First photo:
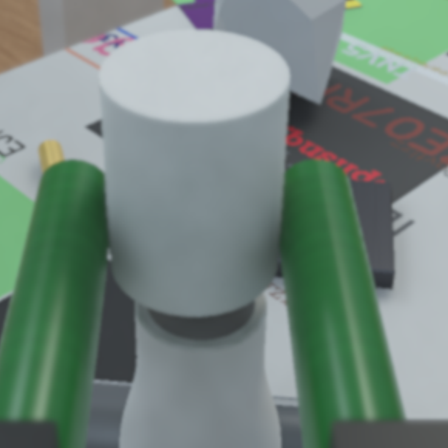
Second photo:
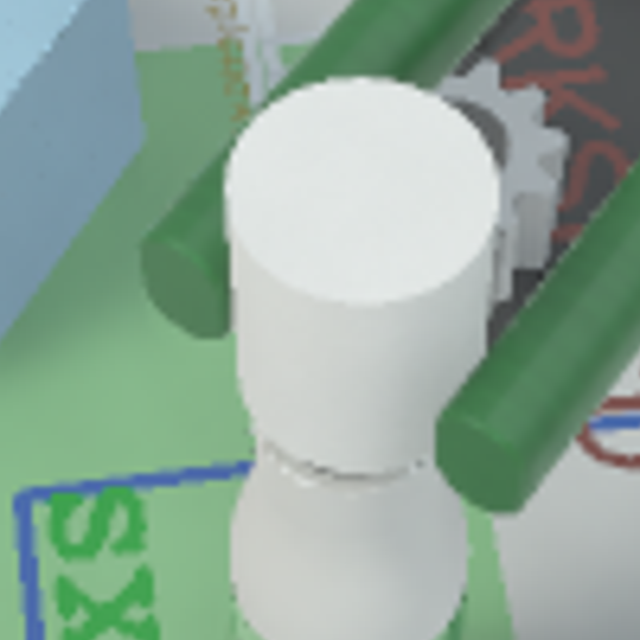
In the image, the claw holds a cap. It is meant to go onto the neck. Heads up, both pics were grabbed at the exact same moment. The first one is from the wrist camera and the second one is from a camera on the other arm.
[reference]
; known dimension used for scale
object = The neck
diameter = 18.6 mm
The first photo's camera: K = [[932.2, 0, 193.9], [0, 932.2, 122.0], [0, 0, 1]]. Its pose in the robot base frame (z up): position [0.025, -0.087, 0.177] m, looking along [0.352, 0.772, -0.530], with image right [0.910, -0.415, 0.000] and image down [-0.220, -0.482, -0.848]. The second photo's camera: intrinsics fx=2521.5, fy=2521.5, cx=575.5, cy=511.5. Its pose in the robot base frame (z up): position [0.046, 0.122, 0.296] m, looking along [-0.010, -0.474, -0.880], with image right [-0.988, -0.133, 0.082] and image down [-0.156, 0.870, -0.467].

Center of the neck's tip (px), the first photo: [201, 301]
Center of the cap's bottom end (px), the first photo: [194, 259]
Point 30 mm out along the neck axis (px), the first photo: [202, 119]
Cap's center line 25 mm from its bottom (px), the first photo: [194, 100]
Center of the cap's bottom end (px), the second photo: [360, 368]
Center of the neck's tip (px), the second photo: [350, 407]
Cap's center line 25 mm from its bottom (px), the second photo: [362, 215]
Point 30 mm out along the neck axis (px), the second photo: [351, 230]
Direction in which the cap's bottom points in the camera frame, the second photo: [-0.08, 0.47, 0.88]
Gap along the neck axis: 8 mm
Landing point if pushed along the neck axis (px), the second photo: [359, 411]
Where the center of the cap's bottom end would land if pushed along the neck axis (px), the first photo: [194, 301]
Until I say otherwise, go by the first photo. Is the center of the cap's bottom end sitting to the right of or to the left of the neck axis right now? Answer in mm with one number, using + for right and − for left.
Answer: -1
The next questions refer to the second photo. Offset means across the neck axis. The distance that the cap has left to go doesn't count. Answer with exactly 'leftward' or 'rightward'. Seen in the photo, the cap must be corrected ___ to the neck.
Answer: leftward
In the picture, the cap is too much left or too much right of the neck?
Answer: Too much right
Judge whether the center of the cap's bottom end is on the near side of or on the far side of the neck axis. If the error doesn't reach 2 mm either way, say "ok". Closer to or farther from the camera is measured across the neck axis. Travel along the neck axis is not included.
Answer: ok
